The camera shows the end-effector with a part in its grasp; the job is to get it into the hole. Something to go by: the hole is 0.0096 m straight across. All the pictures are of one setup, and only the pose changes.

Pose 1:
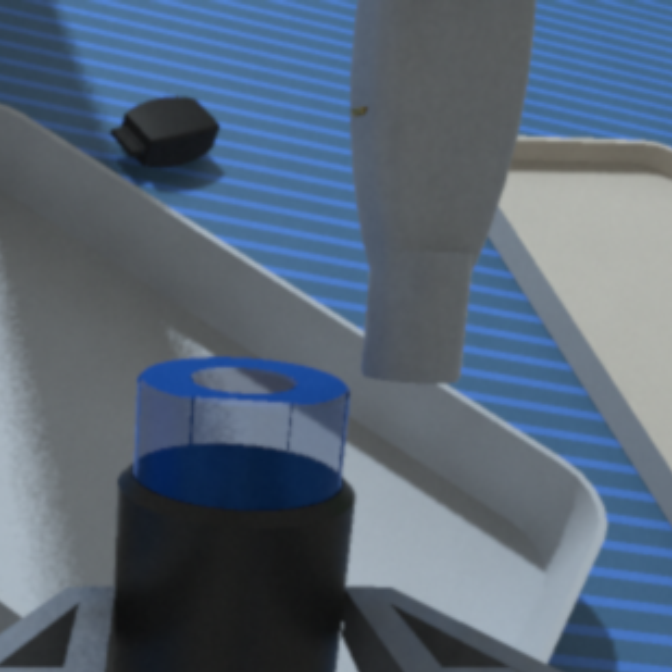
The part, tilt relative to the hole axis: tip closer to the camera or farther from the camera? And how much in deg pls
6.9 deg closer

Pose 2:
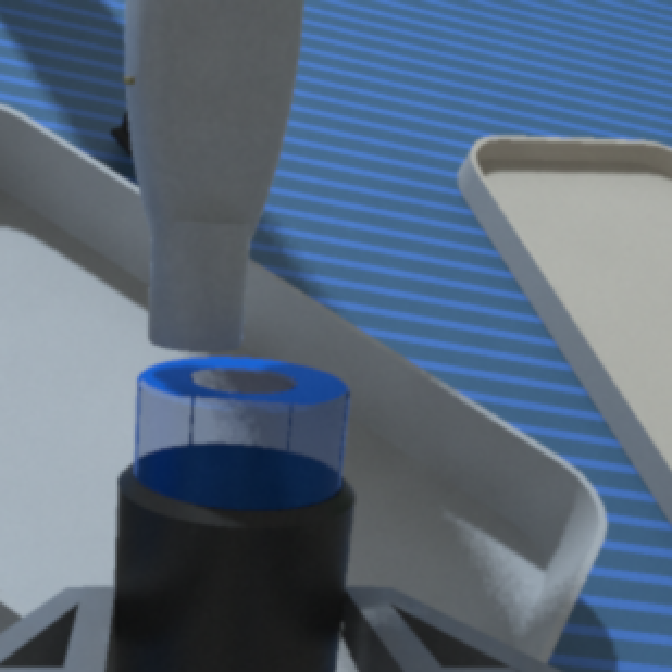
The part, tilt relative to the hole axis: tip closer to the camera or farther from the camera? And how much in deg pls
0.5 deg closer

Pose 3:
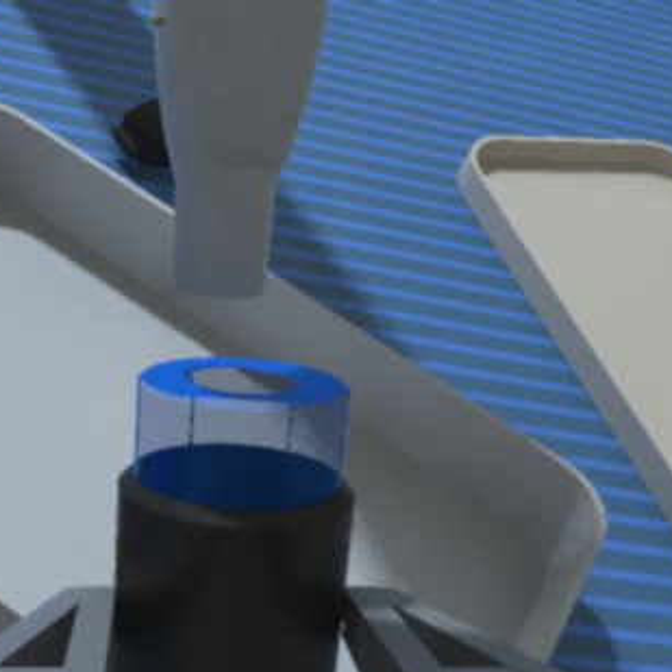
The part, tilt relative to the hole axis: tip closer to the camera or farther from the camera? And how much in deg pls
0.0 deg

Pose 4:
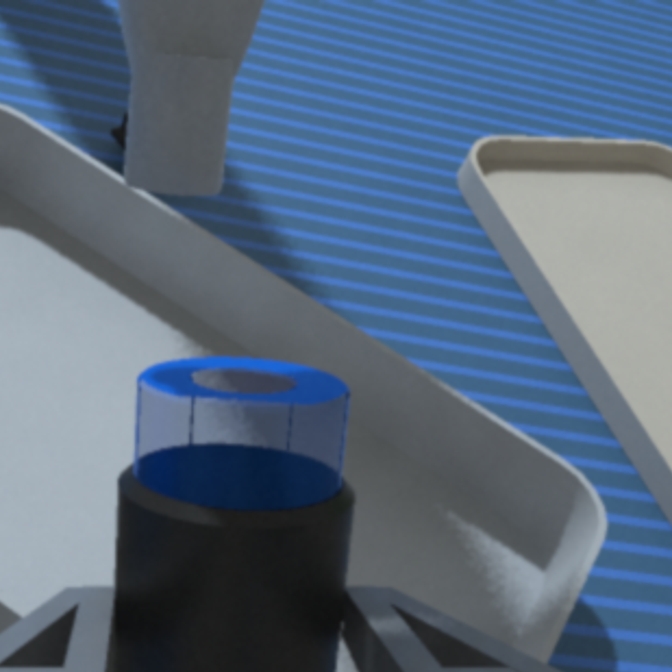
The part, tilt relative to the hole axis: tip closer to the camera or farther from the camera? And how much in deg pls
2.5 deg farther

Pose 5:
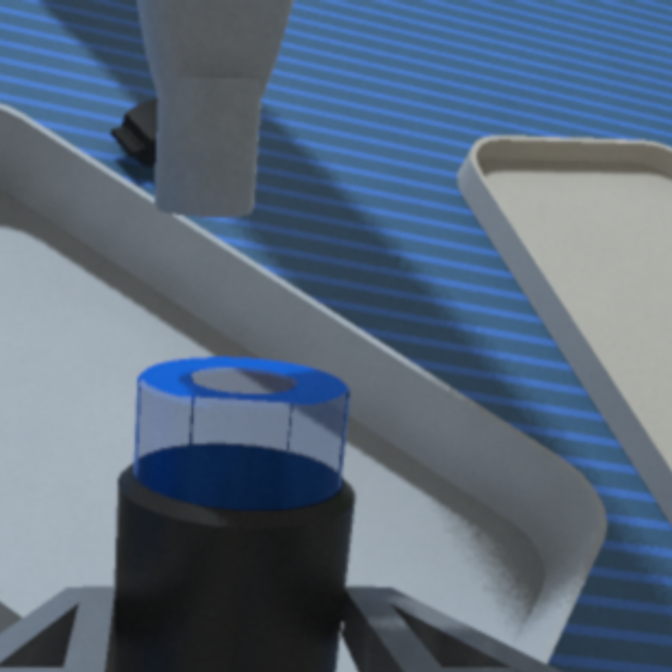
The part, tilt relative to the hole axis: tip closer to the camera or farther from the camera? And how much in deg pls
2.3 deg farther

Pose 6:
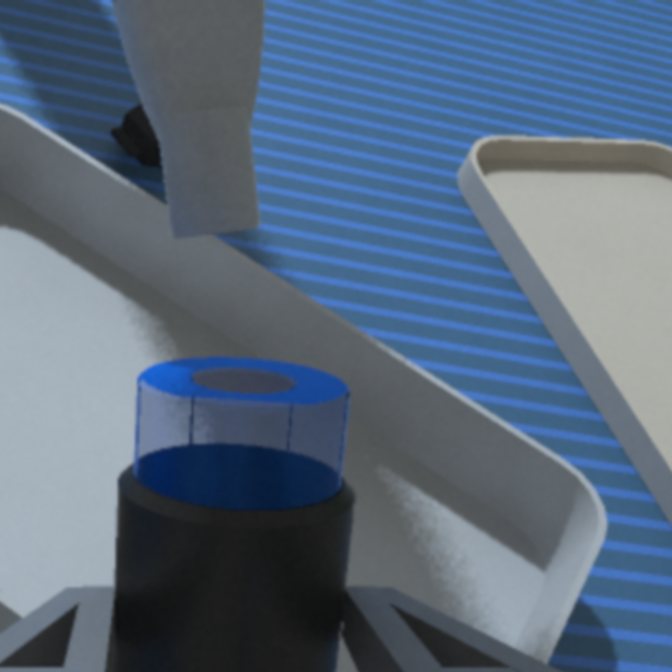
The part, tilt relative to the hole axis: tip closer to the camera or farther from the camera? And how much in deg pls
5.6 deg closer

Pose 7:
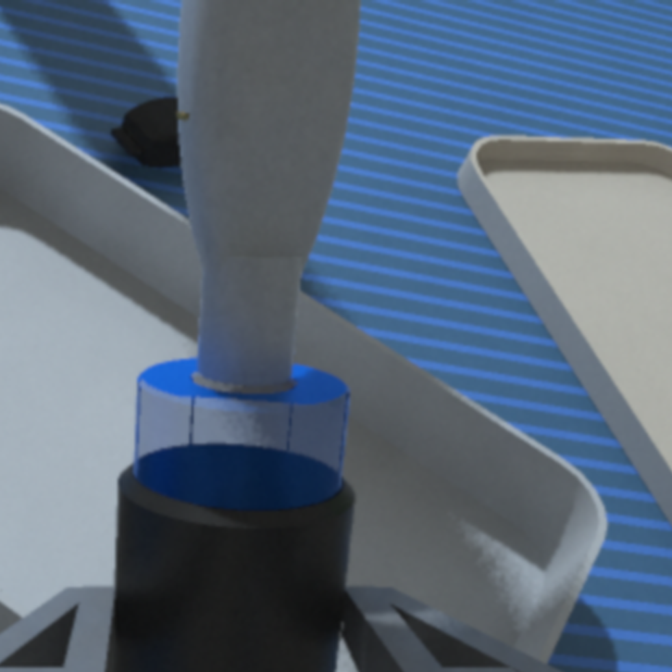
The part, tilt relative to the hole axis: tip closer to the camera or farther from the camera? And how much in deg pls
0.0 deg

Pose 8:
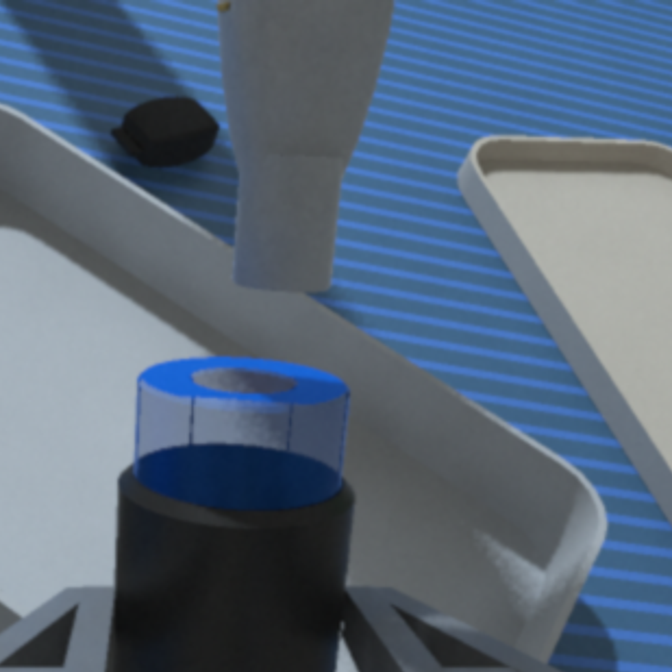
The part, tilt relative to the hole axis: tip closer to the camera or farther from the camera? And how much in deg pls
2.1 deg closer
